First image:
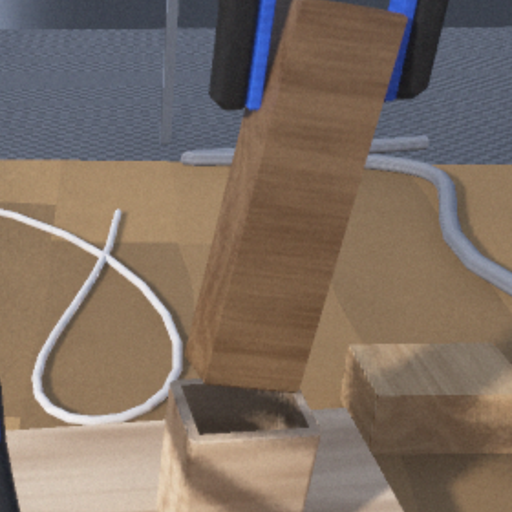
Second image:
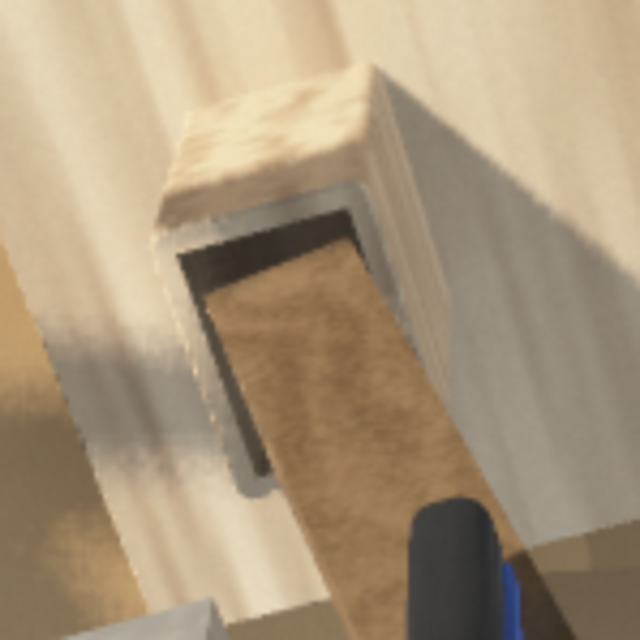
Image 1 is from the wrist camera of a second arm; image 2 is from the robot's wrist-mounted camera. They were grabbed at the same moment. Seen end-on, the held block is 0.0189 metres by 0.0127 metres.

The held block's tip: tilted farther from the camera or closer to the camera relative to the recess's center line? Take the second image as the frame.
Closer
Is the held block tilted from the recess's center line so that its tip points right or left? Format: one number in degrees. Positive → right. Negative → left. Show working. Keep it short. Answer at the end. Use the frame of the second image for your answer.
Tip at (310, 357)
20 mm back along its center line: (371, 480)
If it were straight, that would be at (297, 456)
The difference has a component of 77.0 px right
At about 13.03 px/mm, that's 77.0 / 13.03 = 5.9 mm
Its back end leans asin(5.9 / 20) = 17° that way, so its tip points left
So: -17
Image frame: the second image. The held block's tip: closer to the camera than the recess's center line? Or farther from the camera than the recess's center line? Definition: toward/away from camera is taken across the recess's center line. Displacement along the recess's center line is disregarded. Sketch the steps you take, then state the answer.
The second image: tip at (310, 357), recess at (301, 346)
The first image: tip at (239, 376), recess at (243, 405)
Let g be the gap along the axis, d the offset away from the second image's camera, and s the offset to the right in the second image
s ≈ 0.8 mm
In the second image it looks 0.8 mm out along the axis: 0.38 g + 0.93 d = 0.8
In the first image it looks 5.5 mm out along the axis: 0.78 g - 0.04 d + 0.63 s = 5.5
Solving: g = 6.3 mm, d = -1.7 mm
So: Closer
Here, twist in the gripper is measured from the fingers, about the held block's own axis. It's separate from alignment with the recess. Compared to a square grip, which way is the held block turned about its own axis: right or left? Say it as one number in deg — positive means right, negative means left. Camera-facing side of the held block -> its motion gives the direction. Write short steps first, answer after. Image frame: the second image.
Across its tip, its midline runs from (245, 383) to (374, 331)
Square in the fingers, that would run from (245, 382) to (374, 332)
So it's rolled about 1° left
So: -1
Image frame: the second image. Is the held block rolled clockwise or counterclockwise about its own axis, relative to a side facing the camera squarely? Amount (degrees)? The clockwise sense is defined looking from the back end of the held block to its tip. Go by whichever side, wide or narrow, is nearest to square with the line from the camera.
Clockwise, 5°
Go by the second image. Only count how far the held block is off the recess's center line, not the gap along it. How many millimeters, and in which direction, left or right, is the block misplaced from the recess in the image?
0.8 mm, right
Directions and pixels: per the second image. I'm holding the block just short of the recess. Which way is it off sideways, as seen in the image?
Right.
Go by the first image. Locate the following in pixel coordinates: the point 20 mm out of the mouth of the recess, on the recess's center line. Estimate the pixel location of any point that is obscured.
(256, 322)
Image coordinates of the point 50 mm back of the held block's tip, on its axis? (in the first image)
(308, 120)
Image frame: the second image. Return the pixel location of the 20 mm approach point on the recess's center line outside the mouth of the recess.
(288, 441)
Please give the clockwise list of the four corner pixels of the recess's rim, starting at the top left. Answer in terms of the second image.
(175, 254), (348, 206), (422, 434), (256, 478)
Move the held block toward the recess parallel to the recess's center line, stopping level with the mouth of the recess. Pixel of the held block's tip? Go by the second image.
(313, 329)
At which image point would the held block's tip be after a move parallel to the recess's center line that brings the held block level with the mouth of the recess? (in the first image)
(235, 401)
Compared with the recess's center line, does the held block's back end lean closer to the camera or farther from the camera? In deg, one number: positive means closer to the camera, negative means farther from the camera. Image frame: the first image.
-17
